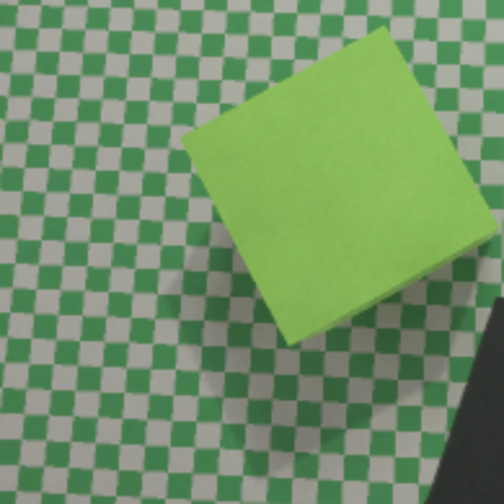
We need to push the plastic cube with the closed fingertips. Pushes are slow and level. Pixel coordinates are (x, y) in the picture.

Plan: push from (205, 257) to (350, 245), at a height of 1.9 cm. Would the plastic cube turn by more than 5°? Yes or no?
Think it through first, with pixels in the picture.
In the picture, it goes mostly right.
The center of mass is at (354, 194). Projected to the push's height, it's at (359, 198).
The push's line passes below the center of mass.
Pushing right, below the center of mass, turns it counterclockwise.
Answer: Yes
